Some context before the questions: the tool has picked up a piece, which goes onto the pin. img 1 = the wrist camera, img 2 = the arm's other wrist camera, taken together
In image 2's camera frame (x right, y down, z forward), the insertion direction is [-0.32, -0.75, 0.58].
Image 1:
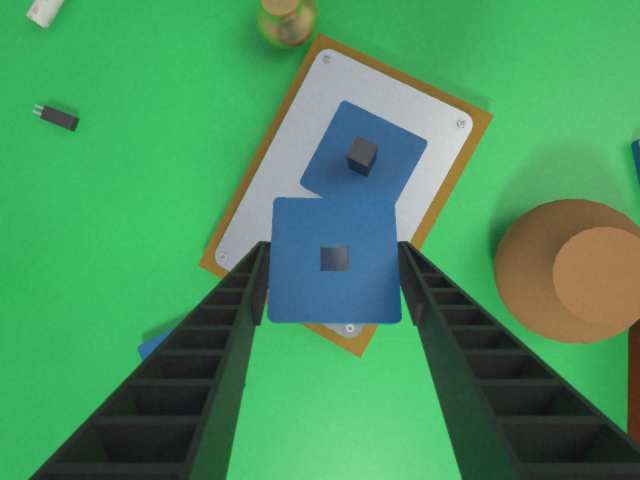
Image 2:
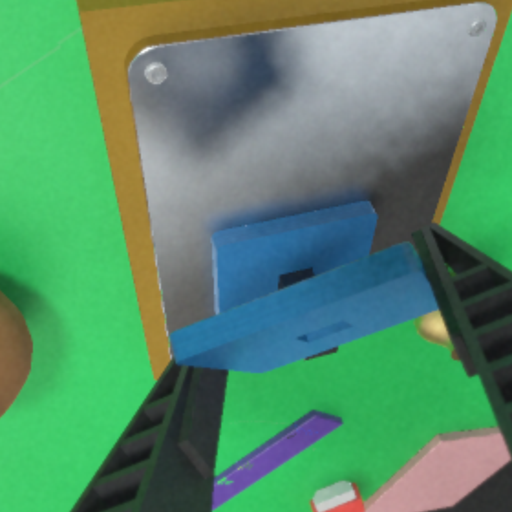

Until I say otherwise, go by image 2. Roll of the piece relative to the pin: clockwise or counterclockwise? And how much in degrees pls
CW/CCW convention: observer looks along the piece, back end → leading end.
counterclockwise, 28°
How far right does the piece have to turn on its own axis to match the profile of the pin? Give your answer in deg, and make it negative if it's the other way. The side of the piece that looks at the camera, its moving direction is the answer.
28
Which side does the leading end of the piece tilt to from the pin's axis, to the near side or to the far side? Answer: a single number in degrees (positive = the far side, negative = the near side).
-20
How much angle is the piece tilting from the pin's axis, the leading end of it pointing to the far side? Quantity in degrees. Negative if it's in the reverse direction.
-20
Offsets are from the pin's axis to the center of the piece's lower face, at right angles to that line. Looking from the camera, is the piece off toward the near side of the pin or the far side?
Near side
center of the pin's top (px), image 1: (362, 150)
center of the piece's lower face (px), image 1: (333, 261)
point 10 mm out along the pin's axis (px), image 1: (362, 144)
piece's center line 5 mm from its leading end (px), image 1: (334, 257)
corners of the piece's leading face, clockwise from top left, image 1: (274, 202), (391, 205), (398, 325), (268, 323)
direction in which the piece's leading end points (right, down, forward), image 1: [-0.04, 0.32, 0.95]
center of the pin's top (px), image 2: (322, 347)
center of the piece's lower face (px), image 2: (316, 306)
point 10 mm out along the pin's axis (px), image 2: (336, 378)
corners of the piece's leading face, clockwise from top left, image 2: (164, 334), (408, 239), (436, 285), (254, 352)
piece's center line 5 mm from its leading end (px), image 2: (324, 330)
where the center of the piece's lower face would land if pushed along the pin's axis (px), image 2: (291, 249)
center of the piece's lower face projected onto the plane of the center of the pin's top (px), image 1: (336, 259)
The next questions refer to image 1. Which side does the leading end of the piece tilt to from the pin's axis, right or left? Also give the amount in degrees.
left, 9°
